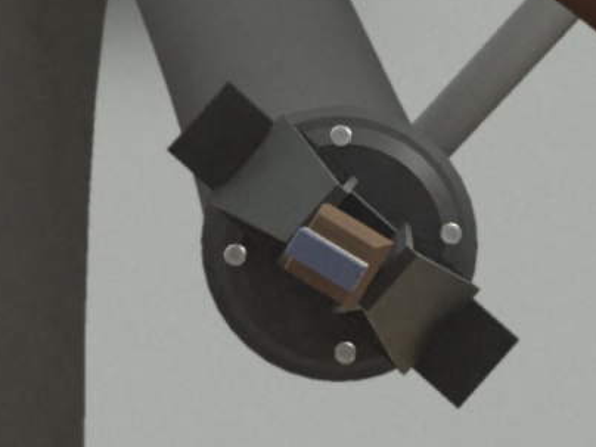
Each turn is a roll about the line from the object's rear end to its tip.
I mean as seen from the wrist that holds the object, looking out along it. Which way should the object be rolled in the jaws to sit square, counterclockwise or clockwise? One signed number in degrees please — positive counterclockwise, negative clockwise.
10.6

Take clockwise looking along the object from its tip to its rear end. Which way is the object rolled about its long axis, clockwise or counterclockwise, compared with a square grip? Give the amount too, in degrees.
10.6 degrees counterclockwise

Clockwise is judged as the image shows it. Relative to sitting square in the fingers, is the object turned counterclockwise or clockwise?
counterclockwise

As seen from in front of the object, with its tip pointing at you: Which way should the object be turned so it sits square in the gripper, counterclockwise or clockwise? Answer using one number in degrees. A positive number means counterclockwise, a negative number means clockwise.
-10.6
